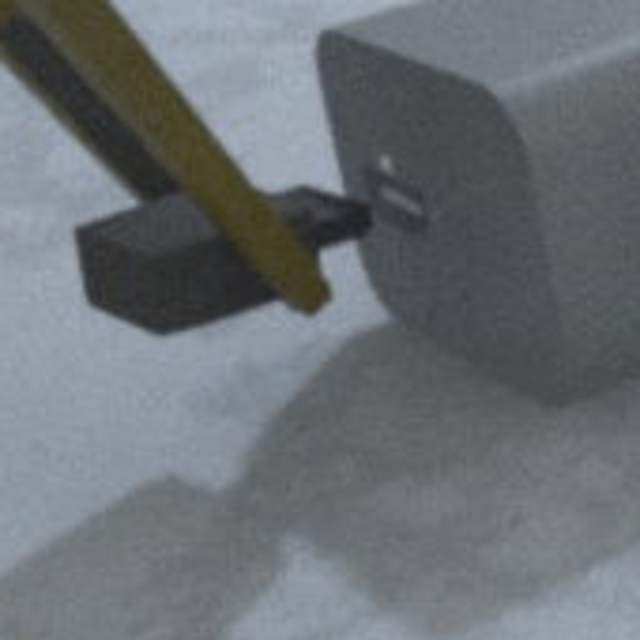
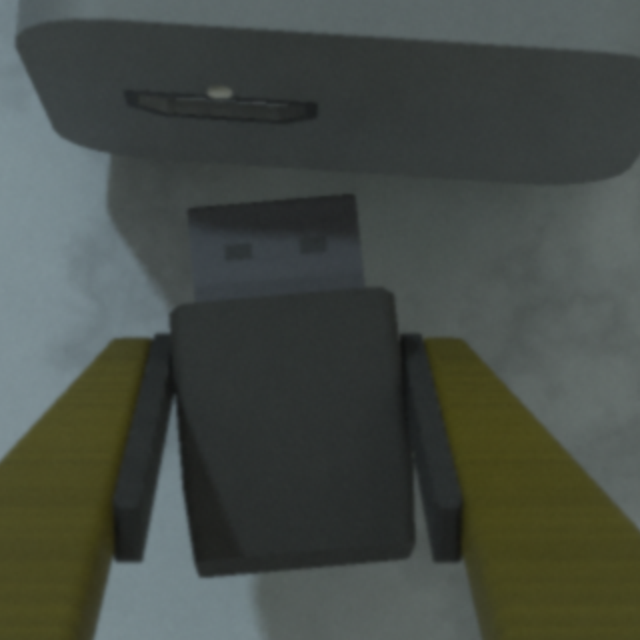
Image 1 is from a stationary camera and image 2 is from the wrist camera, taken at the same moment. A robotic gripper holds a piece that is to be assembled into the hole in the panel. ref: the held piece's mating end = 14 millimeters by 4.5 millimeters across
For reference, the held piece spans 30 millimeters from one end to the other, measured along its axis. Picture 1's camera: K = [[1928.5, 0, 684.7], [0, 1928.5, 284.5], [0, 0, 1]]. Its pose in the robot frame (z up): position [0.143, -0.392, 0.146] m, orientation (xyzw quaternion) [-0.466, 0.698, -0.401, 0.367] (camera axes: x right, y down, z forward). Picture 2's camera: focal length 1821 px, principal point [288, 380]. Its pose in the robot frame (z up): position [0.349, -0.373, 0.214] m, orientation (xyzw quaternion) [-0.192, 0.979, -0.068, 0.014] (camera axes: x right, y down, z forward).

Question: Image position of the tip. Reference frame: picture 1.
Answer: [340, 211]

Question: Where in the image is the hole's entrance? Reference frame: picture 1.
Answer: [396, 203]

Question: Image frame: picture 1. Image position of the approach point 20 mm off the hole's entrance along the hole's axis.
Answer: [250, 257]

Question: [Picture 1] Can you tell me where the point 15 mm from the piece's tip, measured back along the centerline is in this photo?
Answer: [233, 245]

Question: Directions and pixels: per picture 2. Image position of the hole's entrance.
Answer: [221, 108]

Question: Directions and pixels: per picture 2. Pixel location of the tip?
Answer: [271, 208]

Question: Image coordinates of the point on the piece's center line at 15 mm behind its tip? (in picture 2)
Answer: [287, 381]

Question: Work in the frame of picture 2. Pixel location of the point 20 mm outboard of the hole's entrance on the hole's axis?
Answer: [204, 335]

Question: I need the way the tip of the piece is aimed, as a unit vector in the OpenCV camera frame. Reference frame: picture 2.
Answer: [-0.09, -0.97, 0.24]

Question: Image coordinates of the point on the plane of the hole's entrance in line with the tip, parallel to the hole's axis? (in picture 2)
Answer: [279, 100]

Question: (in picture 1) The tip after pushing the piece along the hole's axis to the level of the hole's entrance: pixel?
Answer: [408, 186]

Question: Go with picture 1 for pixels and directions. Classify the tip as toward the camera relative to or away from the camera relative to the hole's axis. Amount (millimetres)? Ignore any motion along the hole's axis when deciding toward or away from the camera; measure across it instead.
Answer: 5.9 mm toward

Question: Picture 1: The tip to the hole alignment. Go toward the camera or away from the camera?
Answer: away

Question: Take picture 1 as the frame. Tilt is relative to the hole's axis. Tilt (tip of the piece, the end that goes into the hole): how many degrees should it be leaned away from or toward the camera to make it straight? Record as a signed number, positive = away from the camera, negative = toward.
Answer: -11°

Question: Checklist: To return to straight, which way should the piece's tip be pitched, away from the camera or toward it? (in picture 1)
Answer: The tip should be pitched 11° toward the camera.

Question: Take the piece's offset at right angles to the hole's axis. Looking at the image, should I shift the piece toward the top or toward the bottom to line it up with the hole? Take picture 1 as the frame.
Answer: Shift it toward the bottom of the image.

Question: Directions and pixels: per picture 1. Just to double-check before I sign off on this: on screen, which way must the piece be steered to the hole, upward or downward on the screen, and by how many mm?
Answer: Downward, 1.4 mm

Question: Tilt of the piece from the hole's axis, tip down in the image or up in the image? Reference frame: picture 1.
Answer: down
